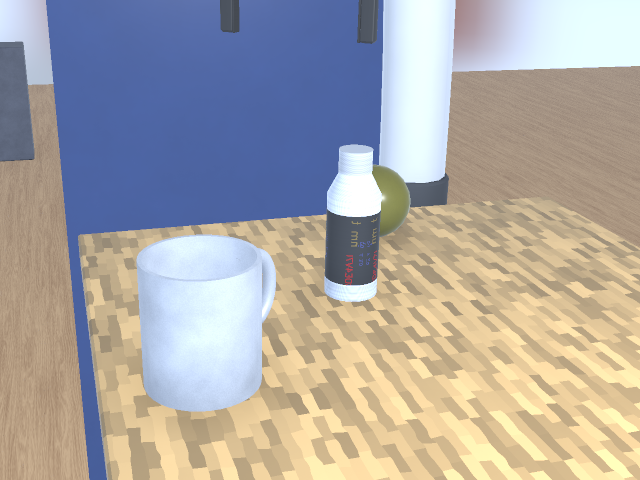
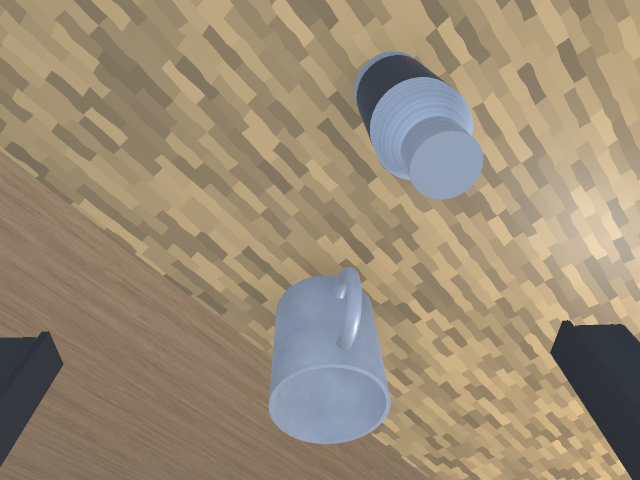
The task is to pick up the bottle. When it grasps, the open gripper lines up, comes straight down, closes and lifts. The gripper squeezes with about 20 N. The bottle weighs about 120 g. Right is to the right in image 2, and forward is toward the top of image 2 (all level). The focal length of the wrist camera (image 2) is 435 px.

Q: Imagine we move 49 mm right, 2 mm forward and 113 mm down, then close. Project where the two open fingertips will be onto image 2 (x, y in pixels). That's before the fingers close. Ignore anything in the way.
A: (295, 150) and (539, 147)

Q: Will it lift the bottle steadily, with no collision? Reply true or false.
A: true

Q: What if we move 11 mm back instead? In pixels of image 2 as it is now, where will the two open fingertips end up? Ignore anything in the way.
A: (73, 383) and (541, 371)

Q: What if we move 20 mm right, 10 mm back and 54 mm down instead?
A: (206, 247) and (525, 242)

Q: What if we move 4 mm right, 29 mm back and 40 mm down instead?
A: (157, 321) and (484, 314)

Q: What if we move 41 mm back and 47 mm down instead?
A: (159, 333) and (458, 326)

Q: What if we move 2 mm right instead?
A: (66, 348) and (564, 337)

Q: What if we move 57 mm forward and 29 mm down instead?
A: (38, 32) and (563, 30)

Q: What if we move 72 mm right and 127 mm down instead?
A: (347, 143) and (573, 140)
